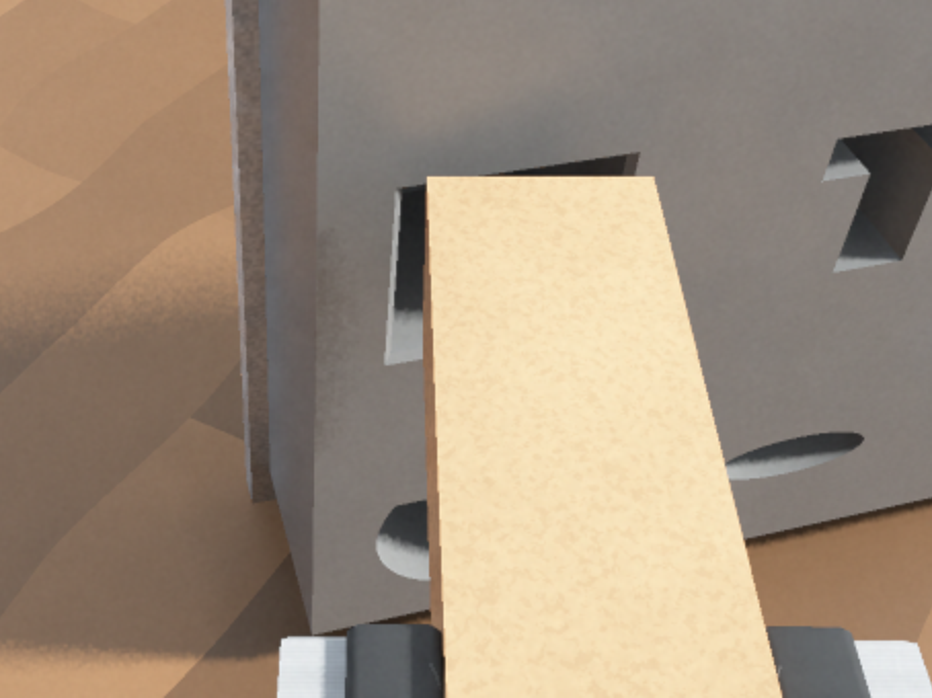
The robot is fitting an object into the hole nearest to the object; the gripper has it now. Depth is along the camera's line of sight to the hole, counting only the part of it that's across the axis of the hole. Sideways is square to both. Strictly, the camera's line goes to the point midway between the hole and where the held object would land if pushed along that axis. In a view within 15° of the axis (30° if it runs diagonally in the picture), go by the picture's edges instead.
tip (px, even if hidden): (530, 252)
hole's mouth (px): (507, 263)
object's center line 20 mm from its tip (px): (549, 405)
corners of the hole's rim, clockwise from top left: (404, 193), (630, 159), (595, 322), (392, 359)
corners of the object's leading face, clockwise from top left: (437, 178), (638, 178), (615, 319), (432, 319)
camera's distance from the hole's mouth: 14.0 cm
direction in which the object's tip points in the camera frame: [0.01, -0.65, 0.76]
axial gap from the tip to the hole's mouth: 5.8 mm
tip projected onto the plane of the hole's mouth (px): (511, 214)
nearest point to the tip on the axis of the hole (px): (525, 300)
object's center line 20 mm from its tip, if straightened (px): (608, 402)

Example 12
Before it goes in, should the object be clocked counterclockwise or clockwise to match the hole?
clockwise

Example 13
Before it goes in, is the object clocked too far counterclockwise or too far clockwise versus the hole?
counterclockwise

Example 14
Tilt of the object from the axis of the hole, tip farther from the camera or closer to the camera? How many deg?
7.6 deg farther

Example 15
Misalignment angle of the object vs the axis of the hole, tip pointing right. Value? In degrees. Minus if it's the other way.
13.7

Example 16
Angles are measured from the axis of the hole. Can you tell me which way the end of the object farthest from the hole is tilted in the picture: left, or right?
Left

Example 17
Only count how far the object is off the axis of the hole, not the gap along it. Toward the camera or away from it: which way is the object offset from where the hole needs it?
Toward

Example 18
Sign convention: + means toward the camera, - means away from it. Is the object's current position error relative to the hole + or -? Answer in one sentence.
The error is +.

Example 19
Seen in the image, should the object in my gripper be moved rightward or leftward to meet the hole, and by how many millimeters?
Leftward, 2.7 mm

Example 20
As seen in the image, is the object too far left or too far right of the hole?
Too far right
